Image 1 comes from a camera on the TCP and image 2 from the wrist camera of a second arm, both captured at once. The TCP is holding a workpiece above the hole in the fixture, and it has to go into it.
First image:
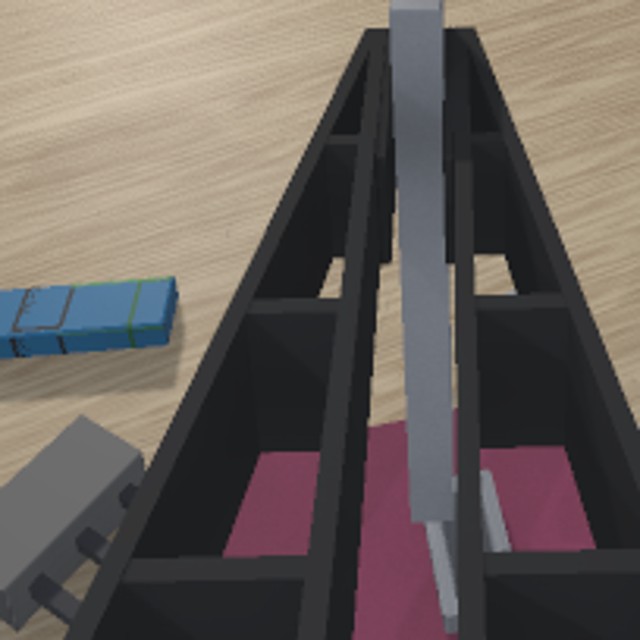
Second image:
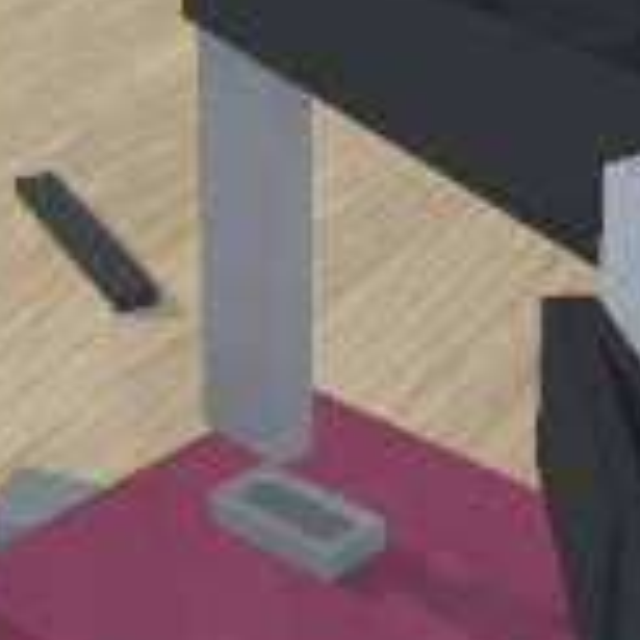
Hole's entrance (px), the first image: [468, 538]
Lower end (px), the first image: [433, 474]
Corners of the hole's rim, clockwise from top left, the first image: [437, 495], [477, 486], [501, 586], [458, 596]
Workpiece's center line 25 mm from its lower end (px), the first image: [429, 352]
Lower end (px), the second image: [257, 437]
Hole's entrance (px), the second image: [296, 507]
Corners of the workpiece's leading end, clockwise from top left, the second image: [202, 421], [239, 409], [313, 453], [275, 466]
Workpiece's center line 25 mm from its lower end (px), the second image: [255, 274]
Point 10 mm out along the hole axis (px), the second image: [296, 447]
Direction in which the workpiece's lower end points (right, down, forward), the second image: [0.01, 0.96, 0.28]
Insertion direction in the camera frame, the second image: [0.01, 0.93, 0.36]
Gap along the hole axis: 12 mm
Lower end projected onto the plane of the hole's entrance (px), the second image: [257, 509]
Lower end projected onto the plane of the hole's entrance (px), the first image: [438, 524]

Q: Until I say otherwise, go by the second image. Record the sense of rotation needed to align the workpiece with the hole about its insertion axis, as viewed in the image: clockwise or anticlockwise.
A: anticlockwise

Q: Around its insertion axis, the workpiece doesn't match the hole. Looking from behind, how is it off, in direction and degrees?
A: Clockwise by 10.6°

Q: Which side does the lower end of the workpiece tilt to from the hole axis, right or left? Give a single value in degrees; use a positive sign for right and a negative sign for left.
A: -0.1

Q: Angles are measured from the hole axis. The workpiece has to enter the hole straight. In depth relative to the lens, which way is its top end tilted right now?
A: Away from the lens

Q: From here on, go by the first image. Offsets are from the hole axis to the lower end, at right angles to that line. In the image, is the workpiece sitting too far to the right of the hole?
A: No

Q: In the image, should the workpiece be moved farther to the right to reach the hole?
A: Yes
